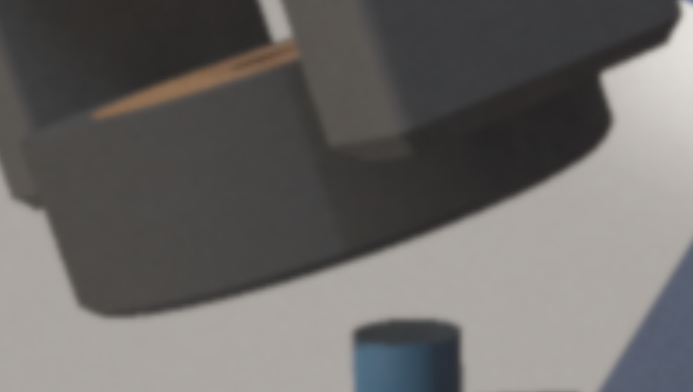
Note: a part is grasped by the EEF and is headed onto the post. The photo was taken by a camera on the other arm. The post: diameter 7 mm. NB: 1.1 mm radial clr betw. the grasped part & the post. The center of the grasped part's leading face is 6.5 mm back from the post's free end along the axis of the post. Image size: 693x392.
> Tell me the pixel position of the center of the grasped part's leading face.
(351, 216)

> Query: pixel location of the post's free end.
(406, 331)

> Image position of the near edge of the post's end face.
(407, 345)

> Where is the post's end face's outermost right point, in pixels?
(461, 329)

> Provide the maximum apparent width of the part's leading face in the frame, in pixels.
565 px

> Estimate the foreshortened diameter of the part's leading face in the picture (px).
81 px

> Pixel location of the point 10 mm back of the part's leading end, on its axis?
(301, 71)

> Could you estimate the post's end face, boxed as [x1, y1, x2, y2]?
[351, 317, 461, 346]

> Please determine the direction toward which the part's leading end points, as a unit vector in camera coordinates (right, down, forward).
[0.31, 0.94, 0.11]

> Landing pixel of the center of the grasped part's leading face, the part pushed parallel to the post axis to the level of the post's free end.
(354, 313)

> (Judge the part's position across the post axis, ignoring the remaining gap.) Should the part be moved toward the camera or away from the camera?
toward the camera

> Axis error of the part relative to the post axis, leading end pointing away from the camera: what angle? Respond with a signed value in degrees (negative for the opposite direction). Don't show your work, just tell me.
-2

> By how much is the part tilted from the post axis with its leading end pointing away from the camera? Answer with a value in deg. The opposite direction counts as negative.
-2

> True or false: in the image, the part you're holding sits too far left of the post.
True

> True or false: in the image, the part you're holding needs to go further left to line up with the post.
False
